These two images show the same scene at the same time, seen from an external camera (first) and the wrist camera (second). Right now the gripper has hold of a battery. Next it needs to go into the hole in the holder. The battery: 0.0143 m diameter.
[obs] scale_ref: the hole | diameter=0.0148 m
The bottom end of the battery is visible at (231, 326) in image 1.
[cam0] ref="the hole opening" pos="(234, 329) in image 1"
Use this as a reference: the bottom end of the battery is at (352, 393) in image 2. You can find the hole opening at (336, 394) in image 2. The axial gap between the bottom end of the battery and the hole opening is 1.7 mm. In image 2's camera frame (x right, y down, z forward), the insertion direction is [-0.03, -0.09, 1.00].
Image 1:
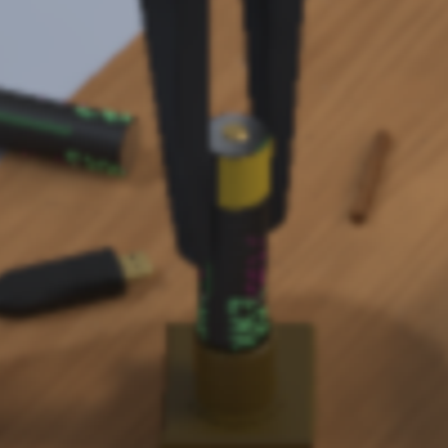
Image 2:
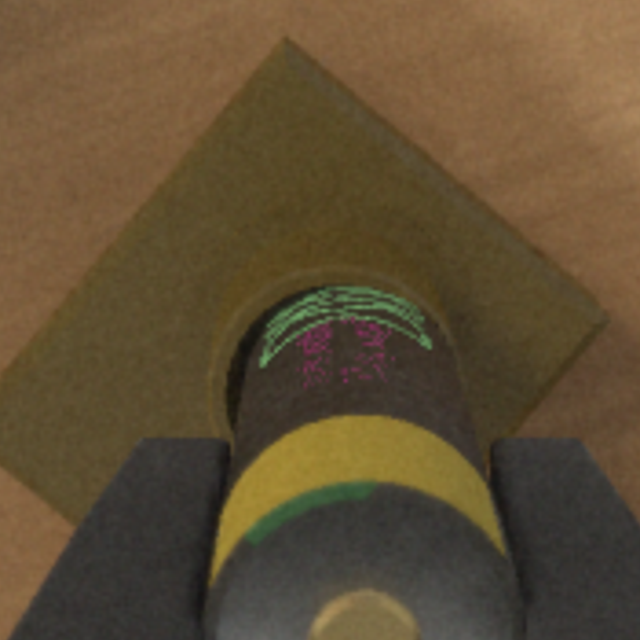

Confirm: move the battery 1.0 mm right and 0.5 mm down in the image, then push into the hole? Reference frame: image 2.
No. That move goes the wrong way. Move the battery 1.0 mm left and 0.5 mm down in the image. Then push it straight in.
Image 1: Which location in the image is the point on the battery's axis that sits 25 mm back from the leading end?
(232, 232)
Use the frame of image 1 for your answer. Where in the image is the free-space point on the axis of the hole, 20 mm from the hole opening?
(233, 255)
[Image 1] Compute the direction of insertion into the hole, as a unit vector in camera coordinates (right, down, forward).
[0.03, 0.74, 0.67]
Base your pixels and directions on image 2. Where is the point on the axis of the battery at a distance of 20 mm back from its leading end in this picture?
(356, 469)
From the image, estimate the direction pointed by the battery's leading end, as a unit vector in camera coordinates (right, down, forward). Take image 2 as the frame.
[-0.01, -0.07, 1.00]
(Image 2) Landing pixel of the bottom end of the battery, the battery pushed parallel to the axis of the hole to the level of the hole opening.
(351, 387)
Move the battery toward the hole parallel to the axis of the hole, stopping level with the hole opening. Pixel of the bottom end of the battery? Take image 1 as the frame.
(232, 332)
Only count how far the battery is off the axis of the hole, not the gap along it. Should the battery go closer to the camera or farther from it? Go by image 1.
Farther
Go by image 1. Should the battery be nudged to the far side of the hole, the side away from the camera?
Yes
